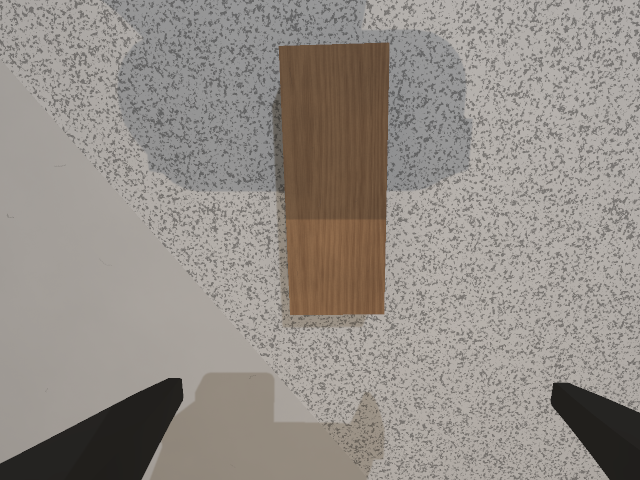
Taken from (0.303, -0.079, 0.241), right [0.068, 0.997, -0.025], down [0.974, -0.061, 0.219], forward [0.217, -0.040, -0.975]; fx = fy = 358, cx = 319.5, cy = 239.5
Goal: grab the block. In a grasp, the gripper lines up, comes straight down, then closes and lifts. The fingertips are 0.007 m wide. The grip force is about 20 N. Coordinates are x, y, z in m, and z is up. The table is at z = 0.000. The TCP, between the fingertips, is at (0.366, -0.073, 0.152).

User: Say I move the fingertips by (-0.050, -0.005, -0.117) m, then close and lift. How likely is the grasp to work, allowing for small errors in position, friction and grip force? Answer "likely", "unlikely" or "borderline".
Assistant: likely
